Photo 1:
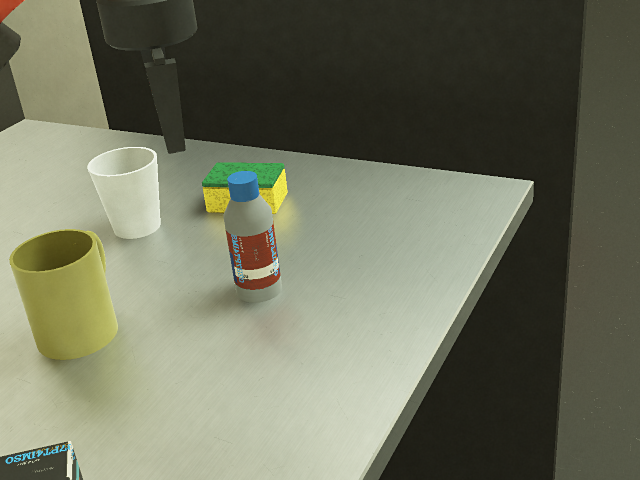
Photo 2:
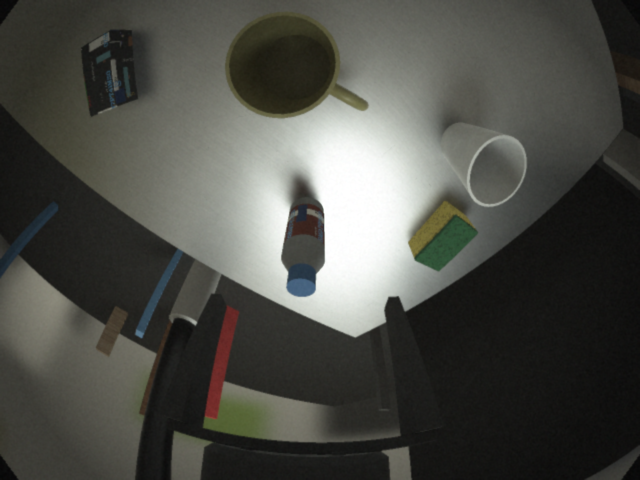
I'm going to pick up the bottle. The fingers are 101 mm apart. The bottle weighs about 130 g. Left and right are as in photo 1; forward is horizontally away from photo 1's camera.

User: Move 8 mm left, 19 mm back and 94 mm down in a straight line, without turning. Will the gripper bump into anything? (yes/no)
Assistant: no
